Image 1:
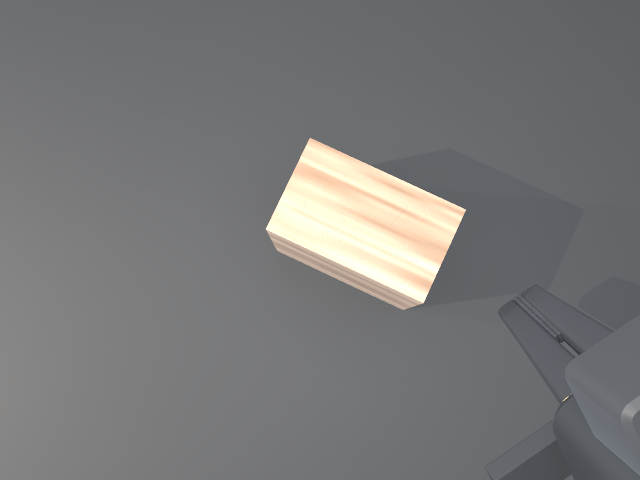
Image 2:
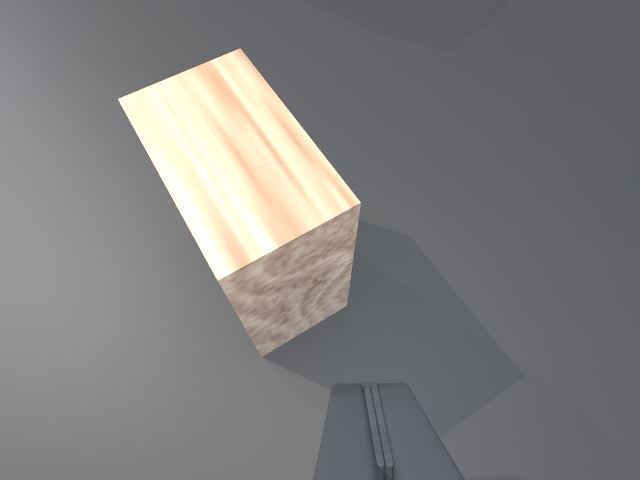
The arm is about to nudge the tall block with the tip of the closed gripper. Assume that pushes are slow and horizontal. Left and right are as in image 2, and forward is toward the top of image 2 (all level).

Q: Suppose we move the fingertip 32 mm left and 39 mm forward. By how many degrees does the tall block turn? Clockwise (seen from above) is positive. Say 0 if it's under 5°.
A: 21
